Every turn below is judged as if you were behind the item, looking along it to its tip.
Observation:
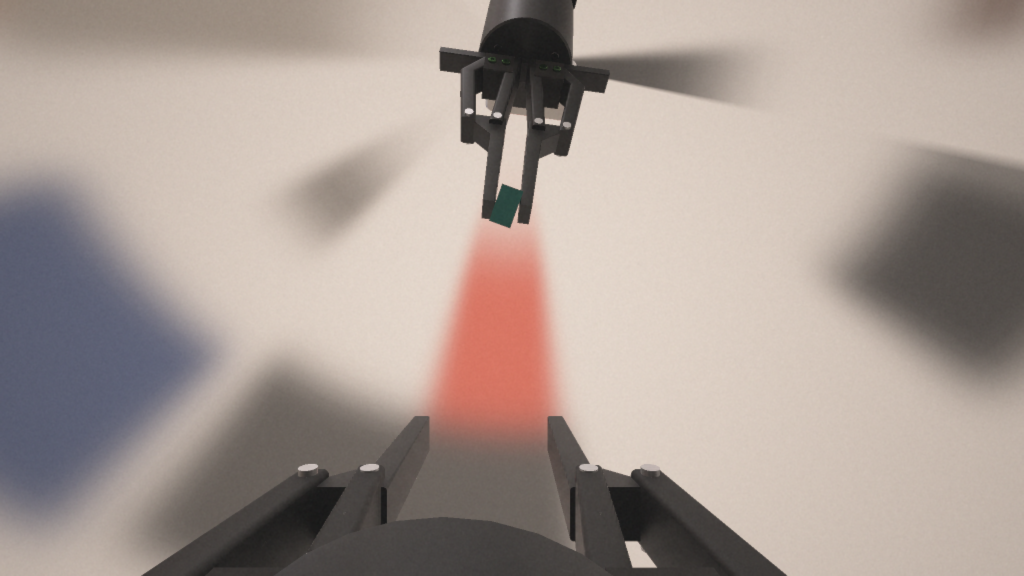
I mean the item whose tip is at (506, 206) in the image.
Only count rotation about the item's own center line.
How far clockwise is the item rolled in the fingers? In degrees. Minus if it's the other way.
-12
